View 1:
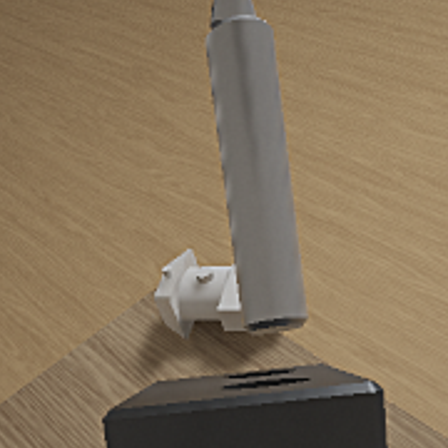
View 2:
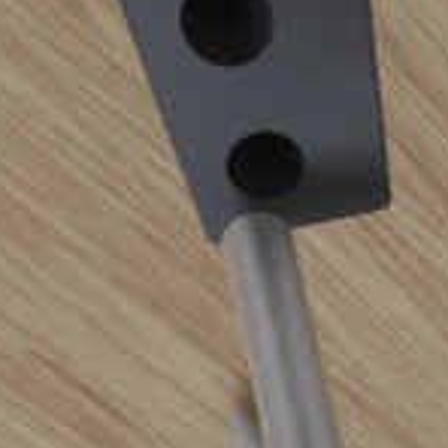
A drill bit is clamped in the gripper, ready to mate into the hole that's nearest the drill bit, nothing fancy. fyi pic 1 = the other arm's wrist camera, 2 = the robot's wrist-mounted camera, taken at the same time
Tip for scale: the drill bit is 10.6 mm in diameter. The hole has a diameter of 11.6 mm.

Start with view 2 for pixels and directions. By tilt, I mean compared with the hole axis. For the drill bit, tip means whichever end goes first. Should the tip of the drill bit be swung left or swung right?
It should be swung right.
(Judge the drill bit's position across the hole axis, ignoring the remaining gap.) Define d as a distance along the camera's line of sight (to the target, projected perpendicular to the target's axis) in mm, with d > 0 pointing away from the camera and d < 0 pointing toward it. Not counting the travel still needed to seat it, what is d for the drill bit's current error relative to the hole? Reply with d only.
5.8
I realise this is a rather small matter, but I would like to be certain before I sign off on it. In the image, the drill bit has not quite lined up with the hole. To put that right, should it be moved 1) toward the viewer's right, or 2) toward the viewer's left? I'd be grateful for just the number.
1
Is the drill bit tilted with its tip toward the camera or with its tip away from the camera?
It's tilted 6° with its tip toward the camera.
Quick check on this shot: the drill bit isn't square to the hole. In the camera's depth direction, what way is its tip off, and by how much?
Toward the camera, 6°
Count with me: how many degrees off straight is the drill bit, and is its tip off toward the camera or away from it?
6 degrees, toward the camera.
